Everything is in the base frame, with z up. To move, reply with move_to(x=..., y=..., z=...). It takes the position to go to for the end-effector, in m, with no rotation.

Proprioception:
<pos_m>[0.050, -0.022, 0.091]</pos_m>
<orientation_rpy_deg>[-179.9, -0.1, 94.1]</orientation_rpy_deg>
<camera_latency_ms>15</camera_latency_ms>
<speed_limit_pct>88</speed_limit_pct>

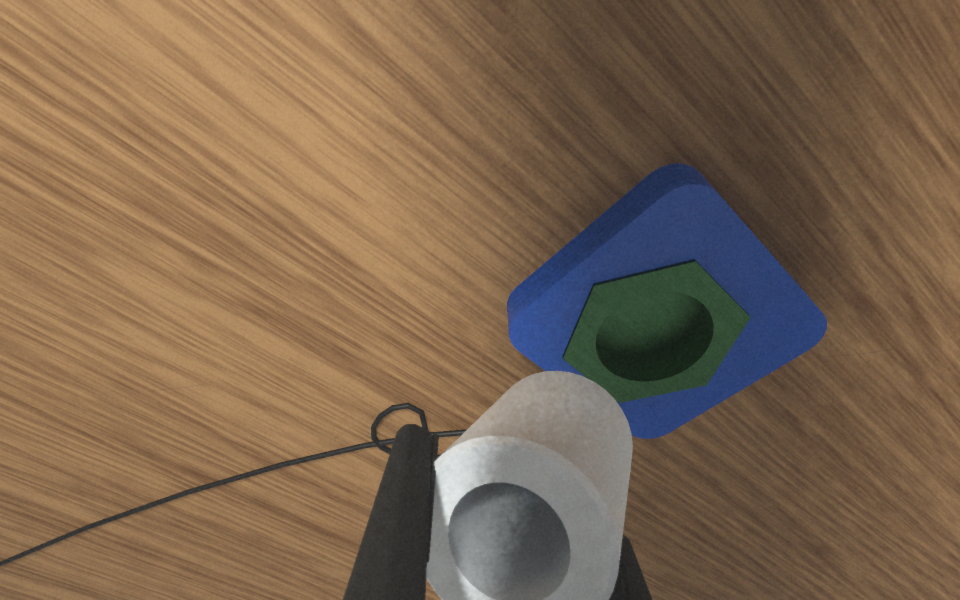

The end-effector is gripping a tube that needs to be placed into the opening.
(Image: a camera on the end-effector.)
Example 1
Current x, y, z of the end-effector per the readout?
[0.050, -0.022, 0.091]
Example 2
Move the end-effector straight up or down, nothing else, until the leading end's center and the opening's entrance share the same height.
move_to(x=0.050, y=-0.022, z=0.045)
